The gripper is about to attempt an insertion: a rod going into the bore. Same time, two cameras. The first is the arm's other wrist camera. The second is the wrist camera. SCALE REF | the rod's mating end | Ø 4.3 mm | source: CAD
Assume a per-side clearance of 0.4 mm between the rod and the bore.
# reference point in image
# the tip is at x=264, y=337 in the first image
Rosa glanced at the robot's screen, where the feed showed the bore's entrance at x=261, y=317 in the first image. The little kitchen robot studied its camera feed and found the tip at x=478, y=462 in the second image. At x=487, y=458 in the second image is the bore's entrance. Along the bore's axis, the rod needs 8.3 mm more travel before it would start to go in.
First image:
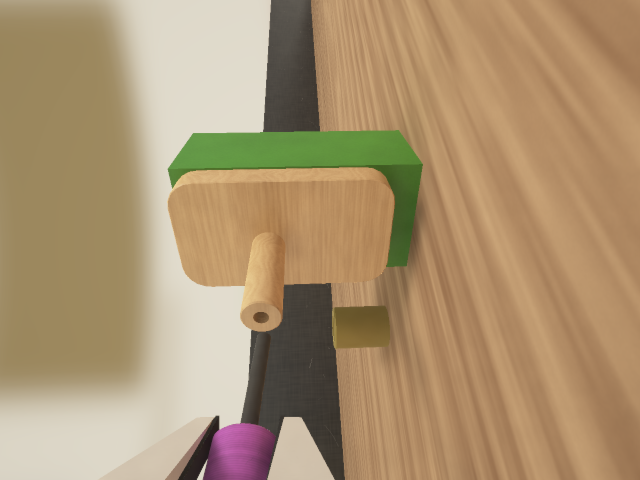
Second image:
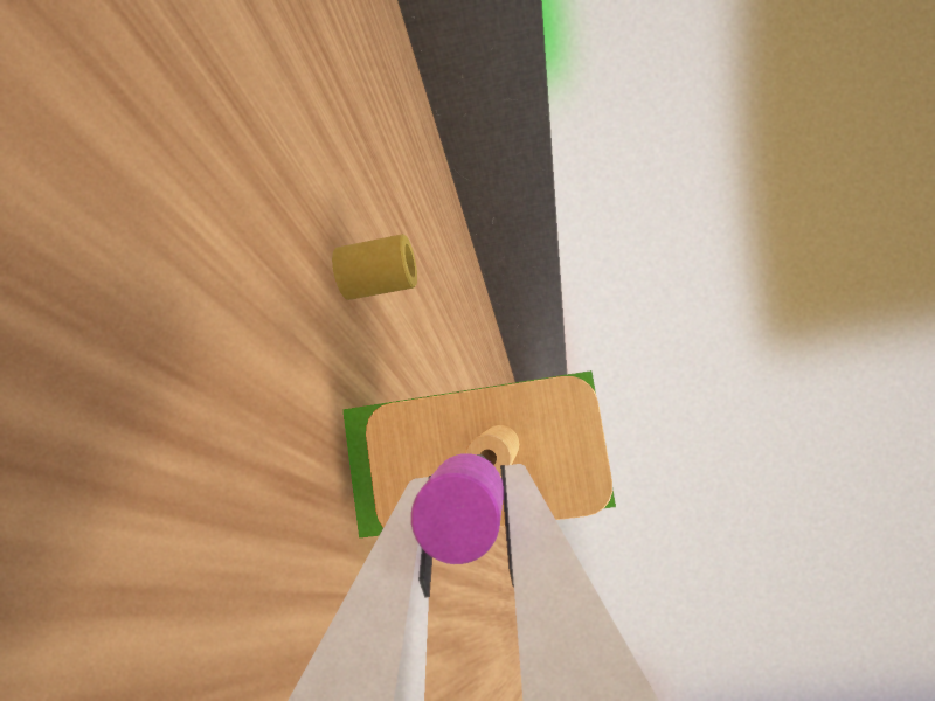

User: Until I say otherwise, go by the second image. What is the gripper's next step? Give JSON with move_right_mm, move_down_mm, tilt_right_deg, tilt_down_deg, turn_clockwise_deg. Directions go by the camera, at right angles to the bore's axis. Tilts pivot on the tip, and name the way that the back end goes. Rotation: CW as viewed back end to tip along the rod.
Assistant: {"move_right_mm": 1.5, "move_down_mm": -0.1, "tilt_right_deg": -3, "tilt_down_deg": -2, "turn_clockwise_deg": 0}
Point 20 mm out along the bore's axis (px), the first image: x=255, y=369
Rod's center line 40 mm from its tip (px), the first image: x=240, y=473
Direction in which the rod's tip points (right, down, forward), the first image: [0.00, -0.52, 0.86]
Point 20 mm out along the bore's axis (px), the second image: x=478, y=468
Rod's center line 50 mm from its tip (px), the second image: x=457, y=511
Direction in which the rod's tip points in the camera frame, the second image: [0.09, 0.04, 0.99]
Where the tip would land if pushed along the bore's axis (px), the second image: x=482, y=458
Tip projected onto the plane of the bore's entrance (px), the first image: x=265, y=317

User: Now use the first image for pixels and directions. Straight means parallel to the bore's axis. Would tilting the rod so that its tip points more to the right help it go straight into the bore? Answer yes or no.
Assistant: no
